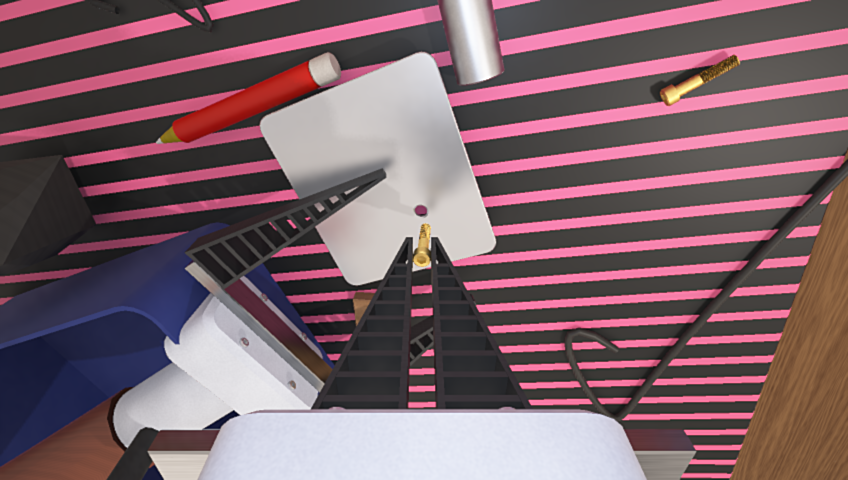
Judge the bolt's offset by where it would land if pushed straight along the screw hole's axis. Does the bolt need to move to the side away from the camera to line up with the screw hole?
No
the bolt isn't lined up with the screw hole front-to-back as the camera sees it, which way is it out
back, away from the camera
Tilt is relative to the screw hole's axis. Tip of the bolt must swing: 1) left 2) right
2
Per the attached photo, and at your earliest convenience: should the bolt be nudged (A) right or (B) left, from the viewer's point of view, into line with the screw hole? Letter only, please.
B
